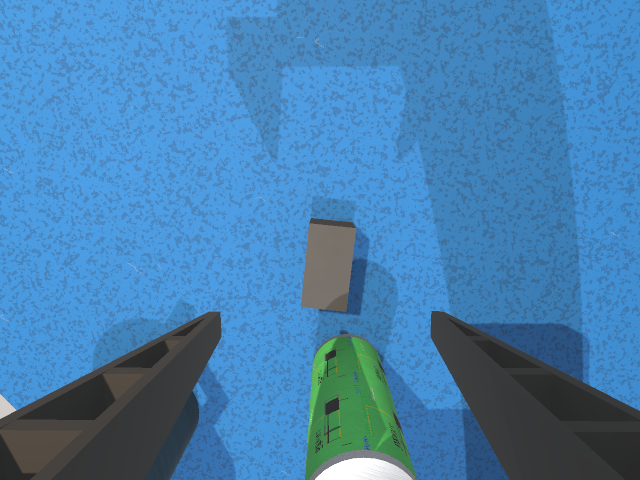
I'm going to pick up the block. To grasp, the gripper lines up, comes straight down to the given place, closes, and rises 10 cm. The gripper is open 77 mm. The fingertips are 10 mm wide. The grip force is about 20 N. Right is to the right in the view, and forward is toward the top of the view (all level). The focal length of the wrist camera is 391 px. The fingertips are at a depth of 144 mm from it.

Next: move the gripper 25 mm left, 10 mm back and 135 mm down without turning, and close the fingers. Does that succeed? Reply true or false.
false

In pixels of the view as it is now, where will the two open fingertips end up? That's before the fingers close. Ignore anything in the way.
[236, 267] and [344, 266]

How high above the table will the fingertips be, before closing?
13 mm

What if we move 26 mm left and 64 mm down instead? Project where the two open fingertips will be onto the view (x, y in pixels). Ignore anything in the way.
[203, 279] and [348, 278]

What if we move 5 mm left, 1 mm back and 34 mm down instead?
[230, 298] and [400, 298]
